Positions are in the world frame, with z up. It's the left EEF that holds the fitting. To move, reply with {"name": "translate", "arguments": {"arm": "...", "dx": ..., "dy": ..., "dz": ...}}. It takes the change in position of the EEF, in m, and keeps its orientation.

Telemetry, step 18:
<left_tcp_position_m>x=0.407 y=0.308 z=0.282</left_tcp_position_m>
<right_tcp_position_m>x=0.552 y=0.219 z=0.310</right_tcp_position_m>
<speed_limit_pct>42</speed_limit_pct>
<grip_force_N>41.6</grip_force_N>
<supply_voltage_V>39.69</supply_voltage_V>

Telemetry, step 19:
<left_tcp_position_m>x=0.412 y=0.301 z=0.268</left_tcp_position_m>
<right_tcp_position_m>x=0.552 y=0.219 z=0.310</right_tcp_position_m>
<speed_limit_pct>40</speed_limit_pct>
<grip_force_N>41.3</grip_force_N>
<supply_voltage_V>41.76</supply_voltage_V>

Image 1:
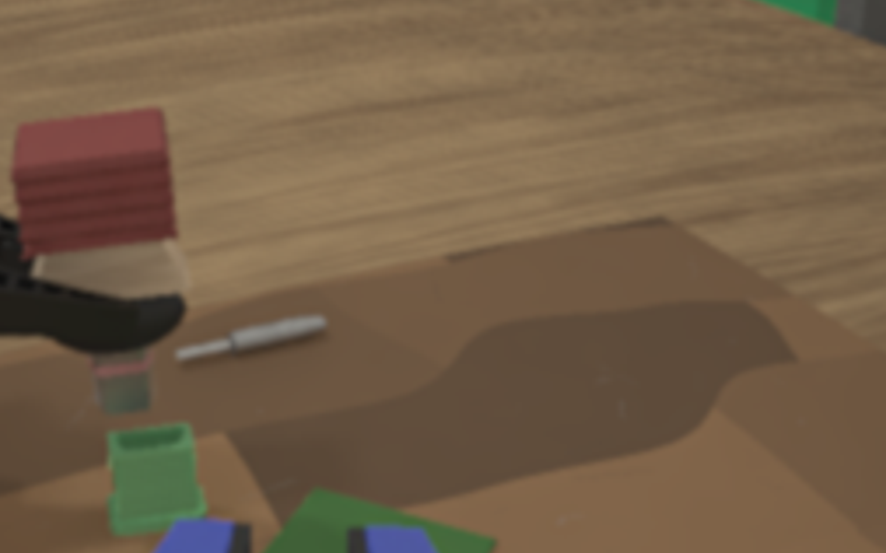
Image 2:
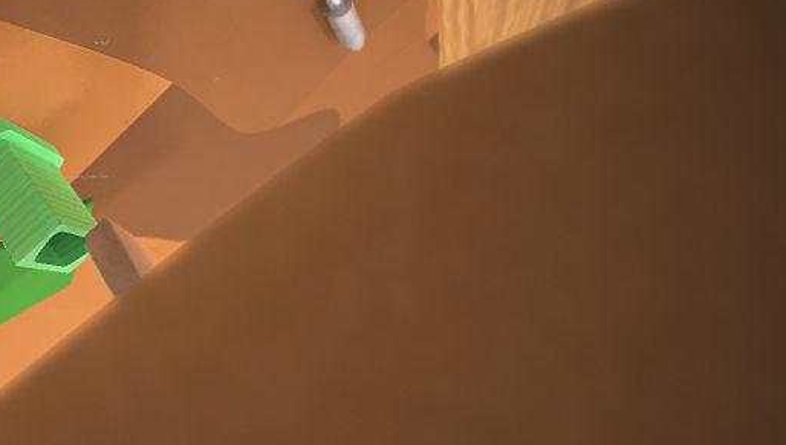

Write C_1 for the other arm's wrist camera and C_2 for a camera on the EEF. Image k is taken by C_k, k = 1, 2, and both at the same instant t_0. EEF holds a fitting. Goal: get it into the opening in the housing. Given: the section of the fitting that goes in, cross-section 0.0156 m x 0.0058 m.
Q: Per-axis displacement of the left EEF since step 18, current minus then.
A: x=0.005 y=-0.007 z=-0.014

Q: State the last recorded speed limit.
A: 40%
